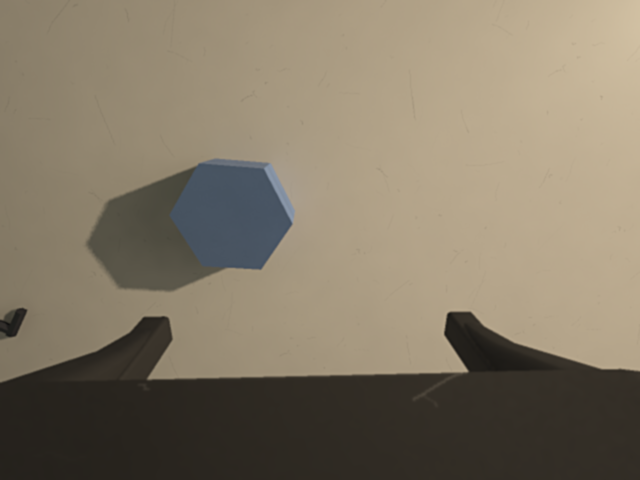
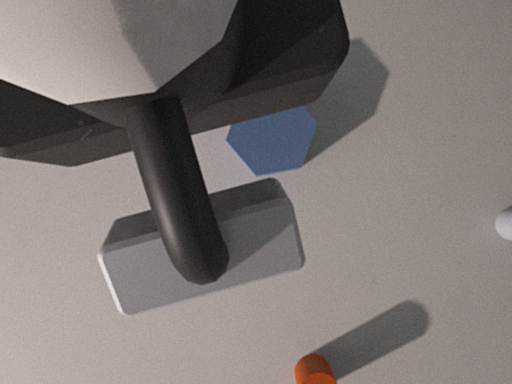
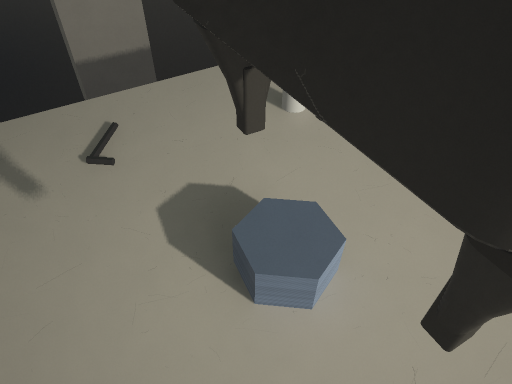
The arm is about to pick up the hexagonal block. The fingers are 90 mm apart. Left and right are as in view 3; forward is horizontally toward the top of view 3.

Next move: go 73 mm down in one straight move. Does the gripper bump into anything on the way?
Yes.
